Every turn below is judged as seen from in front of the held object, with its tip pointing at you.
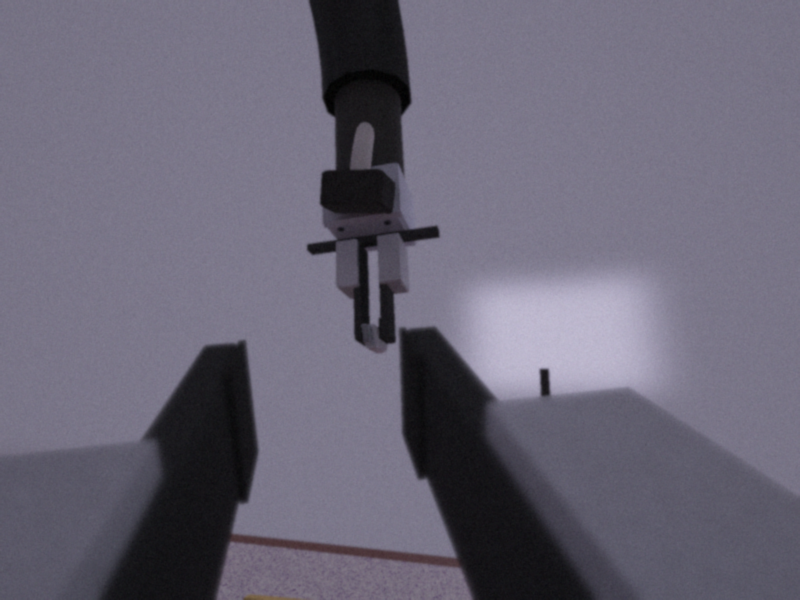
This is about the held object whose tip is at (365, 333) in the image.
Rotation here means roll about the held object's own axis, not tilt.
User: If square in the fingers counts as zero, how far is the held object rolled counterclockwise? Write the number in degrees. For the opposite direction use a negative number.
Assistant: 5.1
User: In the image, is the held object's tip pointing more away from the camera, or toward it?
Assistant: Toward
